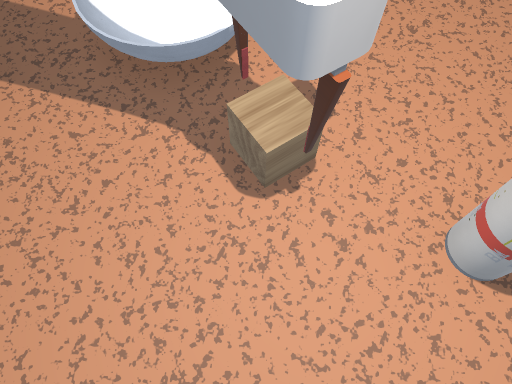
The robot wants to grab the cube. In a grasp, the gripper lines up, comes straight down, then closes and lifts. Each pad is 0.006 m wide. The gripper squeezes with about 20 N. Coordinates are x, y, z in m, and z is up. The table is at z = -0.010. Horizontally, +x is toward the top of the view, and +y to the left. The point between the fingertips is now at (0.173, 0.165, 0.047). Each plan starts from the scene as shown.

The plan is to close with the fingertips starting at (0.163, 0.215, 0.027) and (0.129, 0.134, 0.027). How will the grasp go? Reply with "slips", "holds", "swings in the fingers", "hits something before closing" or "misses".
slips

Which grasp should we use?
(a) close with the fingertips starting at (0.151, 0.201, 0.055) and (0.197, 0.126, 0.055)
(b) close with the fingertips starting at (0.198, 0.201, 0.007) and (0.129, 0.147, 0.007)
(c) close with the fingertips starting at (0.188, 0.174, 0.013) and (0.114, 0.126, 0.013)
(b)

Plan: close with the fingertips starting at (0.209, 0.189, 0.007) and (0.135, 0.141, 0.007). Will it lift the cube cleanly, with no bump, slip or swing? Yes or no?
Yes

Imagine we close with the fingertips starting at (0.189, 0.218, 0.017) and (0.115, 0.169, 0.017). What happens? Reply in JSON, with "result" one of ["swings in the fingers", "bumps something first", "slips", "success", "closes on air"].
{"result": "closes on air"}

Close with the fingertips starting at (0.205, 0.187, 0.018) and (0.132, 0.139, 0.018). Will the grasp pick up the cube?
Yes

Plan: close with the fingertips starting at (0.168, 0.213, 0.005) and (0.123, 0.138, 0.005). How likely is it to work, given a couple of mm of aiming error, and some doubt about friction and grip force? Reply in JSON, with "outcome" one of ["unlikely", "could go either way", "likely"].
{"outcome": "unlikely"}

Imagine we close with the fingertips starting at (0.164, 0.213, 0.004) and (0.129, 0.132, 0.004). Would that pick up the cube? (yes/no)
no

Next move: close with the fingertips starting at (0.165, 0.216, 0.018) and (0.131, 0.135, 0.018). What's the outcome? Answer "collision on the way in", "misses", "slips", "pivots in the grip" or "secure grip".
slips

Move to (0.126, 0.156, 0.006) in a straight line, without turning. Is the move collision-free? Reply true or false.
false

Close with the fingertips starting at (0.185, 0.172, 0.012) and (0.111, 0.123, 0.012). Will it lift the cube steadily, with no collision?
No.
